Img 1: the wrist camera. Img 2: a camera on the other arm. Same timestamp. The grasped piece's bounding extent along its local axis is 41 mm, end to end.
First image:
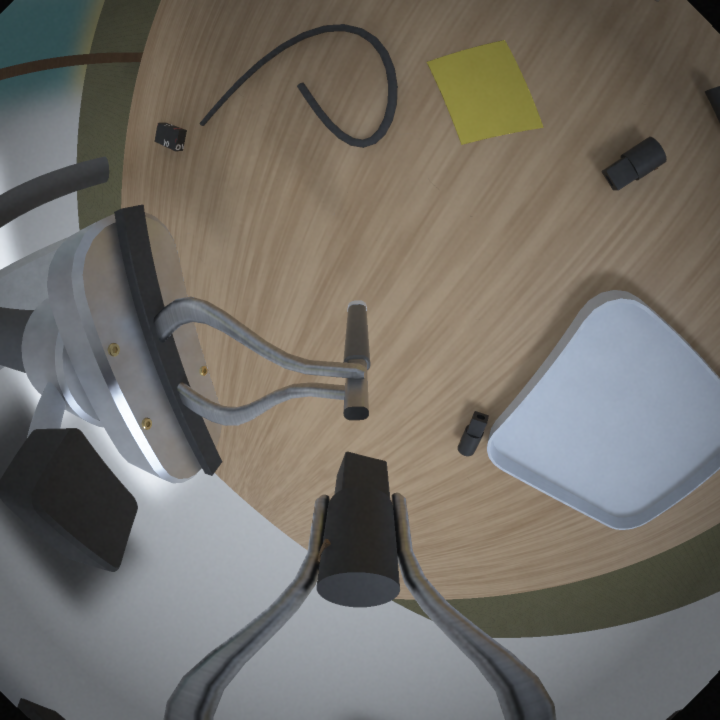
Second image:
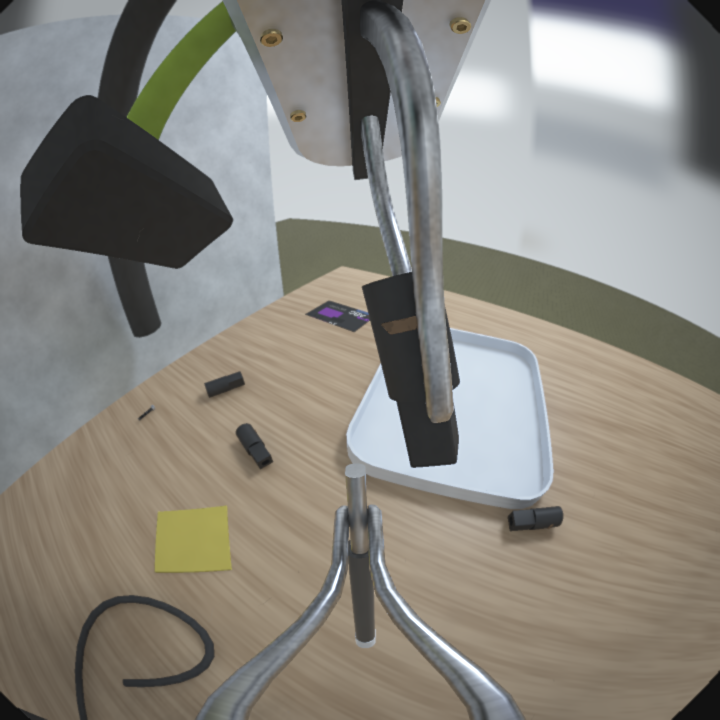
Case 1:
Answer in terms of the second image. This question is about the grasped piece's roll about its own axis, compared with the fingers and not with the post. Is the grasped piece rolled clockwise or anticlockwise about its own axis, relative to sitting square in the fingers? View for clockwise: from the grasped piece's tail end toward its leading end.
Clockwise
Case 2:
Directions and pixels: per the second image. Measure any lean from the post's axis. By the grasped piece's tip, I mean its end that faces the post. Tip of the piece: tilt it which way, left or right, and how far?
11° to the left
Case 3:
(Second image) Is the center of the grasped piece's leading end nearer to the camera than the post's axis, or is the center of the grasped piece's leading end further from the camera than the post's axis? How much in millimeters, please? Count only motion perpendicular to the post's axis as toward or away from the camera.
Further, 2.6 mm
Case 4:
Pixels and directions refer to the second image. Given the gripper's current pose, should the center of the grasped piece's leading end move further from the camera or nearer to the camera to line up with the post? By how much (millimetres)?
Nearer, 2.6 mm
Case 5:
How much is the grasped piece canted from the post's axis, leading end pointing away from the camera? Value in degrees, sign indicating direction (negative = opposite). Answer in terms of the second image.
2
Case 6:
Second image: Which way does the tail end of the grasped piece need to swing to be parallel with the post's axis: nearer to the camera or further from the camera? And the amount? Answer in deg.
Further, 2°
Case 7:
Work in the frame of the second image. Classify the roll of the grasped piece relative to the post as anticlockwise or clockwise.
Clockwise
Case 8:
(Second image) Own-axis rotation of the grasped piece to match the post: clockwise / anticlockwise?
Anticlockwise
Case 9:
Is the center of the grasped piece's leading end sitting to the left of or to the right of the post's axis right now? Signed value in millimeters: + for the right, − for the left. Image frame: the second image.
19.1
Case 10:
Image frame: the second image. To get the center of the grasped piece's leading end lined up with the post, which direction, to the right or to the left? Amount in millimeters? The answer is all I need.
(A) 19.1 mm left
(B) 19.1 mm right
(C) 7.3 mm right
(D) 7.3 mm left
A
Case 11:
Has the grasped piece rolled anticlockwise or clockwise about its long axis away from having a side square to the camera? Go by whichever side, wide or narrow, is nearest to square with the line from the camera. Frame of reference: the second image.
Clockwise
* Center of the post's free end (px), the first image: (356,413)
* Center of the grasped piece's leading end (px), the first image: (361,469)
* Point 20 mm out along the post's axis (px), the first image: (355,472)
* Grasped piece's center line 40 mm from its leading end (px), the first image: (358,588)
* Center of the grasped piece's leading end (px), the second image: (436,452)
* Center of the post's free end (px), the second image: (355,470)
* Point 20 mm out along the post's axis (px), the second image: (350,388)
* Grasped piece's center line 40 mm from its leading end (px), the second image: (399,281)
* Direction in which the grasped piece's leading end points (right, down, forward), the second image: [0.25, 0.96, 0.13]
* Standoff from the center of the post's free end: 3.0 mm
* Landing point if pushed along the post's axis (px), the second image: (435,463)
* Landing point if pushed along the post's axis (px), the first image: (361,461)
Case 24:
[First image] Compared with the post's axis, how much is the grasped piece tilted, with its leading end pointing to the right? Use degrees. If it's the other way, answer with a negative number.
1
